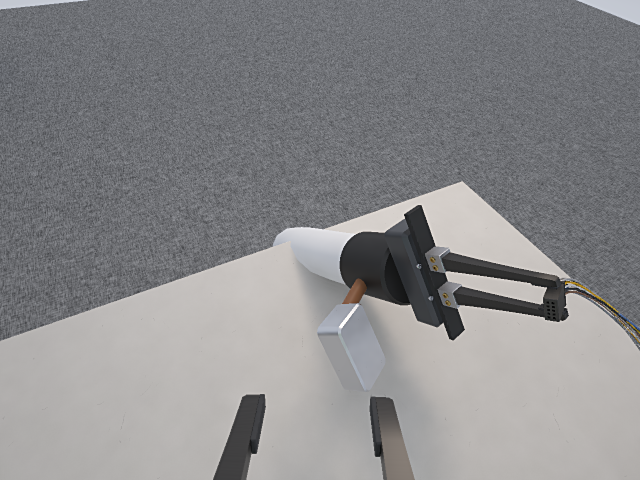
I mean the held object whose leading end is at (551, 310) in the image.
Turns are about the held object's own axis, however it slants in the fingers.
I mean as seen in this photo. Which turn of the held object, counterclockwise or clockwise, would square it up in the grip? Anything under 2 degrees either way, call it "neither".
counterclockwise
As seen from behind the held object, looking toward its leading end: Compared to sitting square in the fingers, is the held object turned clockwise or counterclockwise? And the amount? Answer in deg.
counterclockwise, 8 degrees
